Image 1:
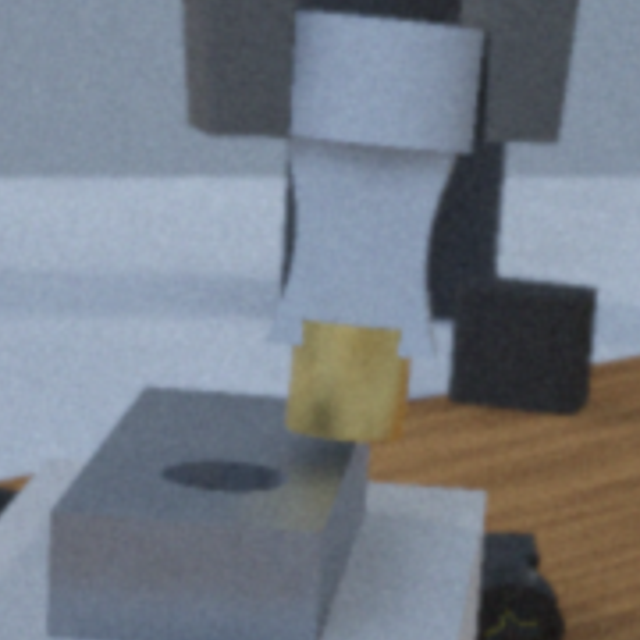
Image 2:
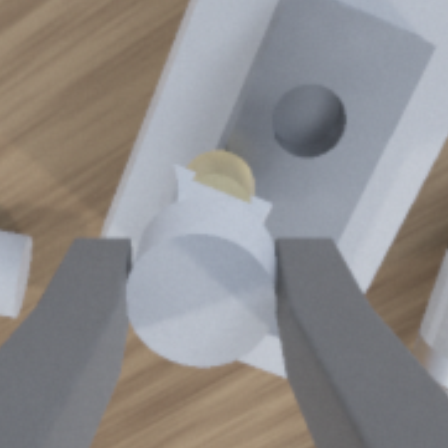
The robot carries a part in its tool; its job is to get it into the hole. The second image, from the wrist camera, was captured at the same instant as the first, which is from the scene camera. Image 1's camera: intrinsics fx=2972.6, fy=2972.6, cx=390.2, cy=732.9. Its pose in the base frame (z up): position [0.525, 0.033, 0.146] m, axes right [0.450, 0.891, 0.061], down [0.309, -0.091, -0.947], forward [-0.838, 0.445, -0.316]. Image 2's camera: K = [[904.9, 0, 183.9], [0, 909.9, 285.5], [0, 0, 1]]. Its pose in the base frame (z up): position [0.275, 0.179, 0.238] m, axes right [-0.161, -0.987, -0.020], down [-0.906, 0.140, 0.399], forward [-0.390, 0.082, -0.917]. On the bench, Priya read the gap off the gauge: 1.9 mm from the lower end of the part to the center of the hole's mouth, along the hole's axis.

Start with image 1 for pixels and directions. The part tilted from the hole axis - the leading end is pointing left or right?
left

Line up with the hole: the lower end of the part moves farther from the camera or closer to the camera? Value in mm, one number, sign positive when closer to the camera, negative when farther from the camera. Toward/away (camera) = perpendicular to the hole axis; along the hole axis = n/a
16.0
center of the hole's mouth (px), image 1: (225, 476)
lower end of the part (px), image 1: (344, 433)
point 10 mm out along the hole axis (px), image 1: (229, 387)
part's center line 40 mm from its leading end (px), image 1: (378, 82)
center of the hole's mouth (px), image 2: (308, 121)
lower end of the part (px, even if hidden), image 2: (217, 183)
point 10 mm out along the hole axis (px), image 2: (314, 134)
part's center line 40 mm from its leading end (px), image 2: (203, 281)
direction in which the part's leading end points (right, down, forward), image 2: [0.09, -0.47, 0.88]
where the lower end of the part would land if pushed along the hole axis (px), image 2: (217, 180)
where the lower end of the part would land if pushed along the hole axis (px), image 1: (343, 449)

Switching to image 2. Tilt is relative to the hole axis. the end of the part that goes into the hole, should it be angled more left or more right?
left

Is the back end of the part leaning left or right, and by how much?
Left, 5°
